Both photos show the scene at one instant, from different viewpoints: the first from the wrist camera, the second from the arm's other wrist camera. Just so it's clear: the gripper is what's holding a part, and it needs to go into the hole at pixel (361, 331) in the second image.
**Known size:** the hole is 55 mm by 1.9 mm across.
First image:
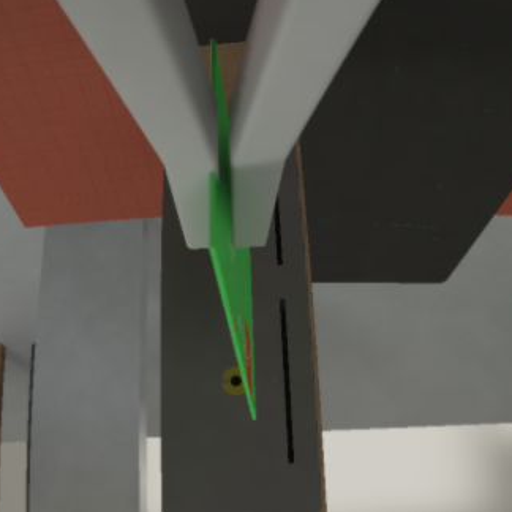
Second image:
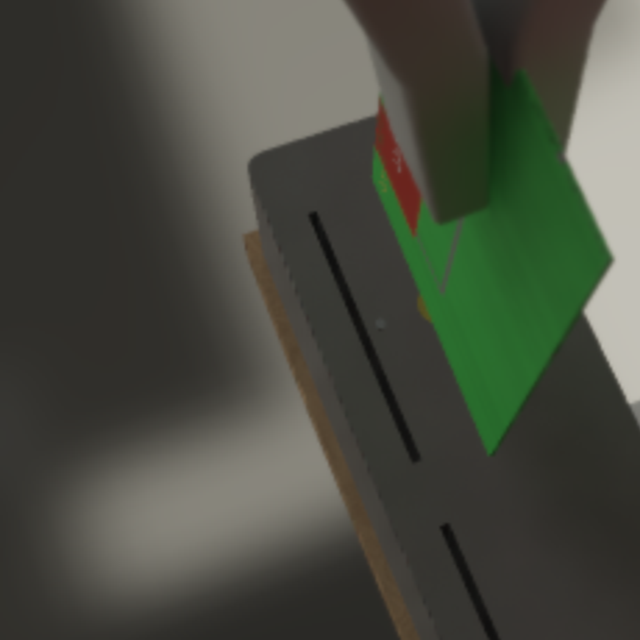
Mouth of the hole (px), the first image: (286, 377)
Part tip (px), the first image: (251, 332)
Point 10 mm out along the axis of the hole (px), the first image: (285, 368)
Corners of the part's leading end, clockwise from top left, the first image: (247, 259), (250, 259), (255, 414), (252, 414)
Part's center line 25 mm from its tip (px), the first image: (243, 290)
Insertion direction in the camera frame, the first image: [0.07, 0.23, 0.97]
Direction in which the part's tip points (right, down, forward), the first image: [0.08, 0.33, 0.94]
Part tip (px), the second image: (430, 311)
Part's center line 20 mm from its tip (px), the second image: (441, 268)
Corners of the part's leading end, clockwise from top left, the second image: (374, 185), (379, 183), (490, 447), (485, 449)
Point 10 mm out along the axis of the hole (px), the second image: (361, 308)
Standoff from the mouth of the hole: 19.0 mm
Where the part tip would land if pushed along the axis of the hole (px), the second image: (426, 354)
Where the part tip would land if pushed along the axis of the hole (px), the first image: (256, 353)
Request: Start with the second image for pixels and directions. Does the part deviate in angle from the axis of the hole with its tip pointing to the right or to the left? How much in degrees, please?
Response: 2° left
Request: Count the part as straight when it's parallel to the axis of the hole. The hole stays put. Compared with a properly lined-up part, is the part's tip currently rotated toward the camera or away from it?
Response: The tip is rotated 5° away from the camera.
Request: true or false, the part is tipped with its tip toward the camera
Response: false
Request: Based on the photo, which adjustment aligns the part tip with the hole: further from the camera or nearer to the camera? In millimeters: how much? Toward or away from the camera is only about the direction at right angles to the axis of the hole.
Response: 4.4 mm further
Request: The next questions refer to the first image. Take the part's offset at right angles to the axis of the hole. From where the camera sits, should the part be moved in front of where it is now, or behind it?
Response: in front
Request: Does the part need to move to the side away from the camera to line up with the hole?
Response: No
